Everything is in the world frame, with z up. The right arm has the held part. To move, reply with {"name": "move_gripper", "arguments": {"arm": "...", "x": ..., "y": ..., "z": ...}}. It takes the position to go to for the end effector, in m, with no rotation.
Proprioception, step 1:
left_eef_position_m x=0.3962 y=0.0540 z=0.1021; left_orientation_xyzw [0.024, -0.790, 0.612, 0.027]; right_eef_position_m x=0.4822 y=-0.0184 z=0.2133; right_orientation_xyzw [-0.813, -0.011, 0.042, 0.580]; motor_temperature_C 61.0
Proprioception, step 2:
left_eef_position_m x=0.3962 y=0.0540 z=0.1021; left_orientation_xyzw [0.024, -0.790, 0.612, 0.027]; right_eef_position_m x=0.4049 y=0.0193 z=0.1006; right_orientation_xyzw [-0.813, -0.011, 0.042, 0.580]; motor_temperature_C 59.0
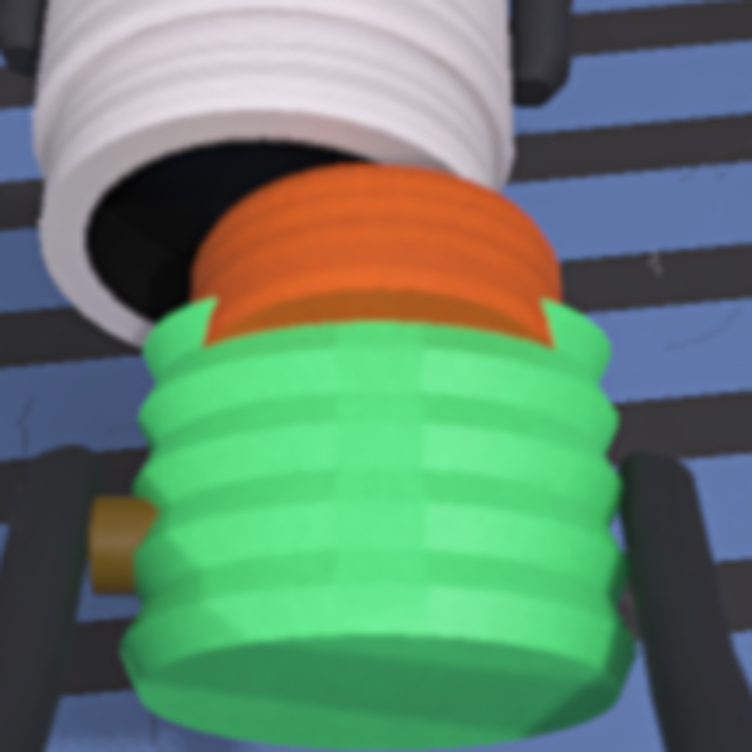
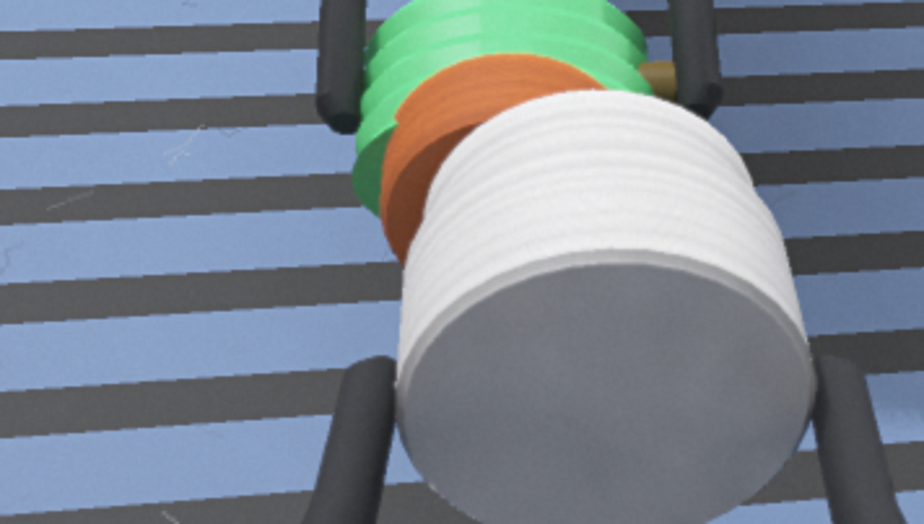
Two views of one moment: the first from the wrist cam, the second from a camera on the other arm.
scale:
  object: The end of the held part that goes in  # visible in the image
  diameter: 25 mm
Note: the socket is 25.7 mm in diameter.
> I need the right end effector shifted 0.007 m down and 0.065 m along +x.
{"name": "move_gripper", "arguments": {"arm": "right", "x": 0.4699, "y": 0.0193, "z": 0.0936}}
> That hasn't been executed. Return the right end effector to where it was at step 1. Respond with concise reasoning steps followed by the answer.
Now at x=0.4049 y=0.0193 z=0.1006
Move by x=0.0773 y=-0.0377 z=0.1127
x: 0.4049 + 0.0773 = 0.4822
y: 0.0193 - 0.0377 = -0.0184
z: 0.1006 + 0.1127 = 0.2133
Answer: {"name": "move_gripper", "arguments": {"arm": "right", "x": 0.4822, "y": -0.0184, "z": 0.2133}}
